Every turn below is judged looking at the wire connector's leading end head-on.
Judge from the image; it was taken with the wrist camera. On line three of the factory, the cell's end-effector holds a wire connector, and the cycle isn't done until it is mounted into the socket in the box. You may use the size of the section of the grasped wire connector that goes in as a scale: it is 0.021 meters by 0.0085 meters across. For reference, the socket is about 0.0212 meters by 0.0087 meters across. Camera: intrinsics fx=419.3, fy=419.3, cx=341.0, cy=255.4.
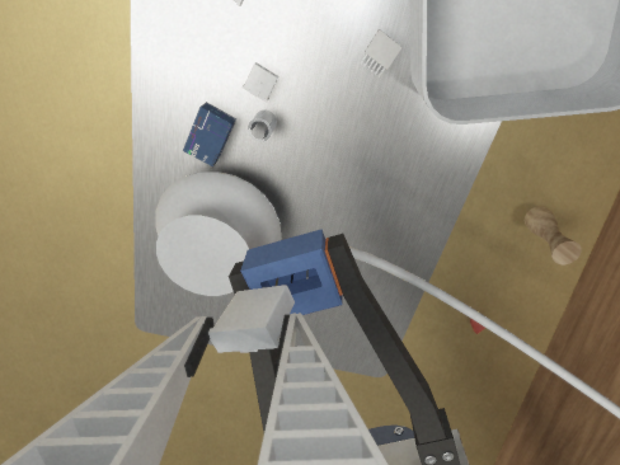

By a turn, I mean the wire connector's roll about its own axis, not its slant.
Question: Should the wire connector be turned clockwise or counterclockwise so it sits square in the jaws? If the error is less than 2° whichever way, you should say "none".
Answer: counterclockwise

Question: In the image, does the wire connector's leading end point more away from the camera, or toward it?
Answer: away
